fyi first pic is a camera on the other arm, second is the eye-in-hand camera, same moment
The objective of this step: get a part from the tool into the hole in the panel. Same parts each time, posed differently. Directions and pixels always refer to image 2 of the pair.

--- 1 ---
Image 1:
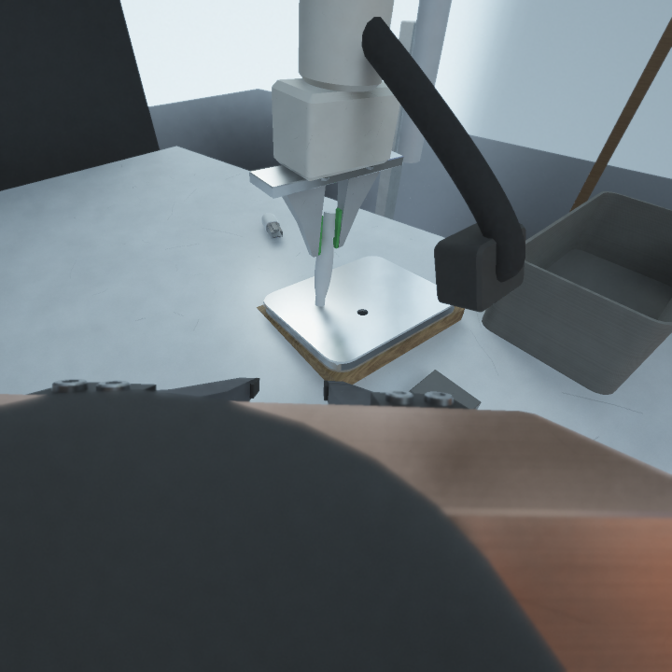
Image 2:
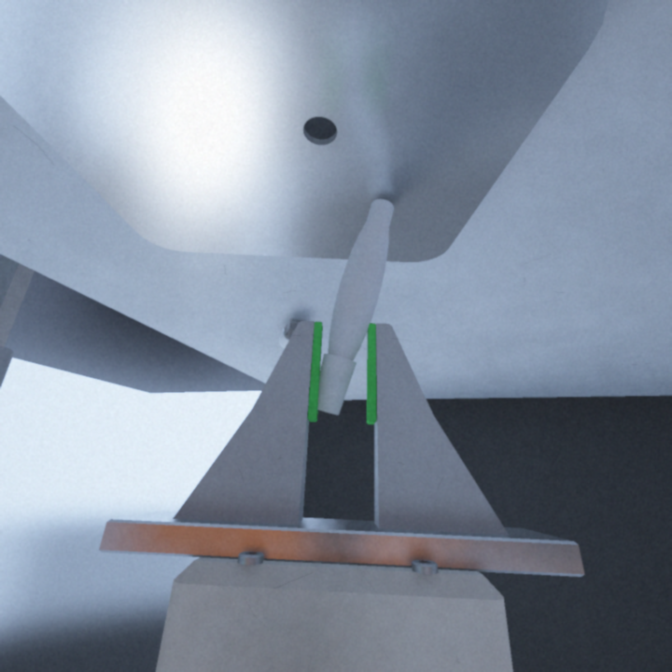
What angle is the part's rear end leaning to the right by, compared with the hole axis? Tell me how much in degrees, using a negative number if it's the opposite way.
-14
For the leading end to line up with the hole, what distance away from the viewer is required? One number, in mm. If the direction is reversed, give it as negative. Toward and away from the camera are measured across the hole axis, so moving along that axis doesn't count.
-26.9
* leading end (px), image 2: [382, 205]

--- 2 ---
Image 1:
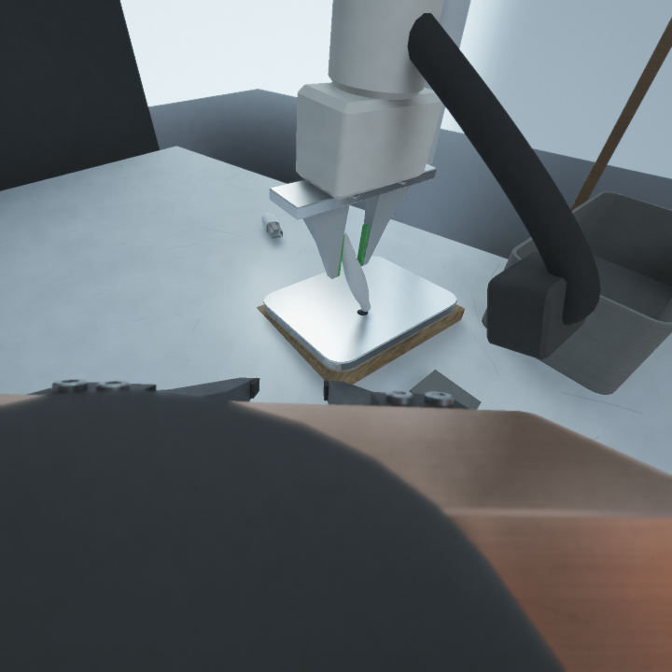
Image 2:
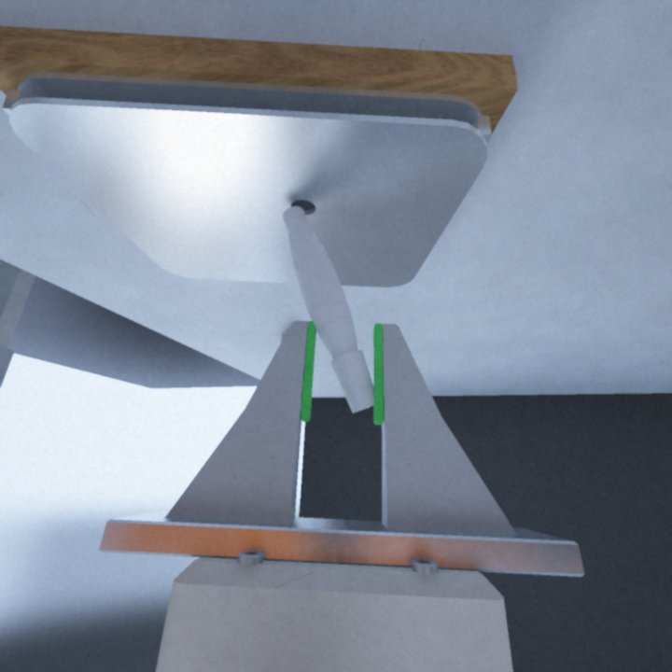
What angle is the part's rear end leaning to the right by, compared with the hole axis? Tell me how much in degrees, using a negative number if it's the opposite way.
22
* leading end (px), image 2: [292, 213]

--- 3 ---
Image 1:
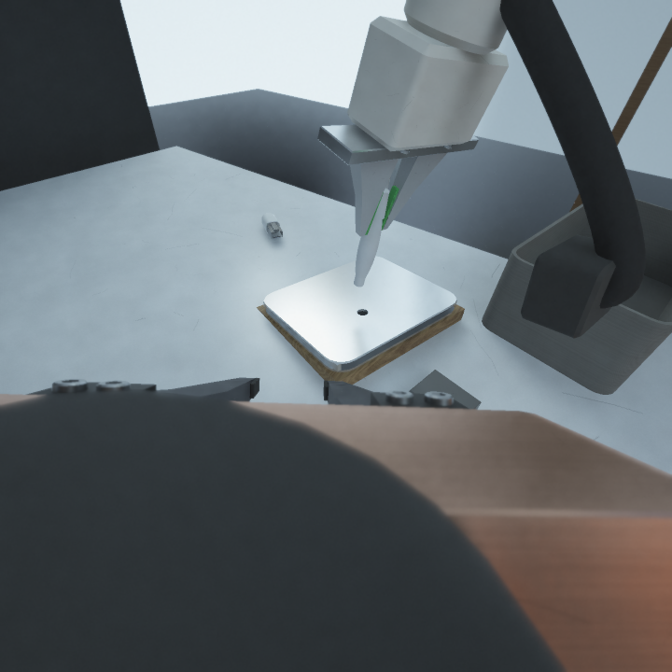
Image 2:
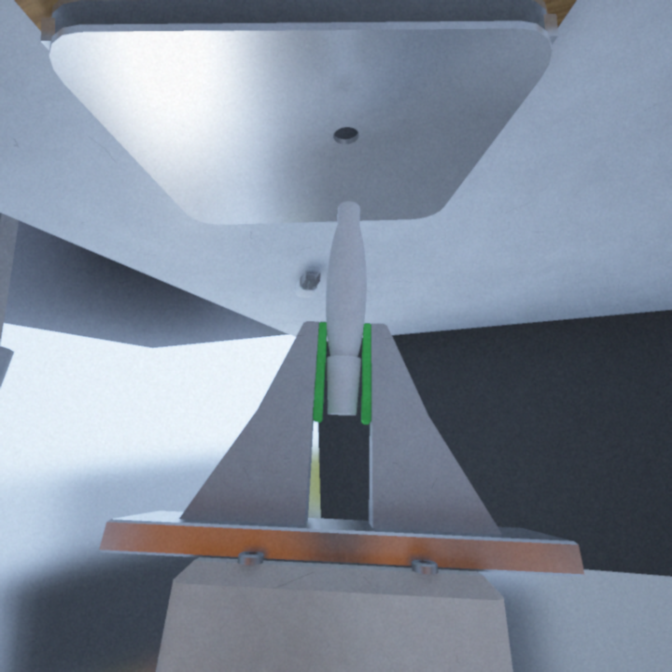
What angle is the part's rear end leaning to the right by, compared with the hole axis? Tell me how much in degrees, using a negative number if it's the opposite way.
-4
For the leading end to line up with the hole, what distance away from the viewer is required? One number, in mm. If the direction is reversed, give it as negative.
-4.9
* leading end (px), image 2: [349, 208]
